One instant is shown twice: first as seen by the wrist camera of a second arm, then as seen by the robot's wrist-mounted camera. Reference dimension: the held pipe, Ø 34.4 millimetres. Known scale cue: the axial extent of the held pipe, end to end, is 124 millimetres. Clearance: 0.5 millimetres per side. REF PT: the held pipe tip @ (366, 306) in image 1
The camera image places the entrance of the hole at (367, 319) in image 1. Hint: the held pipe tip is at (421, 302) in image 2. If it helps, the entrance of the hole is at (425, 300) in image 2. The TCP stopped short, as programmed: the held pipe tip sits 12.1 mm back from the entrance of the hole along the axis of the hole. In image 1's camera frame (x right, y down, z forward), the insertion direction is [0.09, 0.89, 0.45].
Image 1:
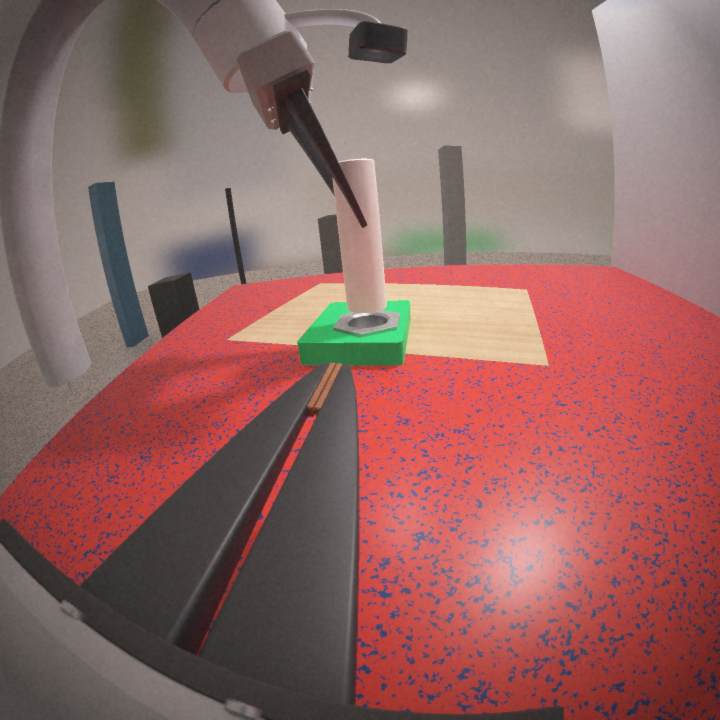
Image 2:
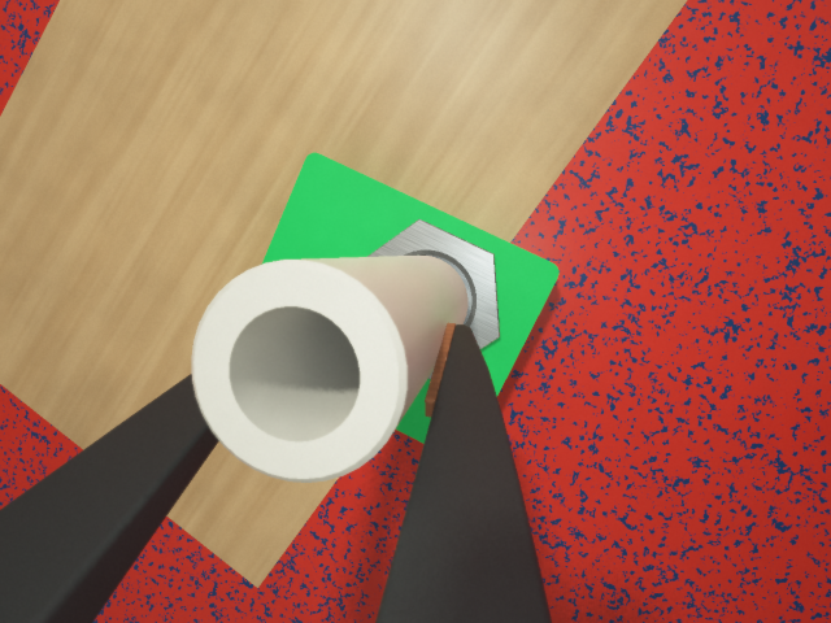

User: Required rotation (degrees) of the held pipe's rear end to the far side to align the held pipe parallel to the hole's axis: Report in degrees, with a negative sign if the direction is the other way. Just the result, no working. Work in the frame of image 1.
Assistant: -0.3
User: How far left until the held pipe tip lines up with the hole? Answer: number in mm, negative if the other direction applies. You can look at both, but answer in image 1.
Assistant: 0
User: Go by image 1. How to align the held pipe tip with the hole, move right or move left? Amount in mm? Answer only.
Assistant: 0 mm
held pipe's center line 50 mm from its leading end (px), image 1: (361, 249)
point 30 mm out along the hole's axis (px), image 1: (364, 286)
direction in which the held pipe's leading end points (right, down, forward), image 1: [0.10, 0.89, 0.44]
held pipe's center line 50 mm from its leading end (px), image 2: (393, 318)
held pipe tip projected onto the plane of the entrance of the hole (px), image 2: (425, 299)
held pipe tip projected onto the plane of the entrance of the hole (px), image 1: (368, 319)
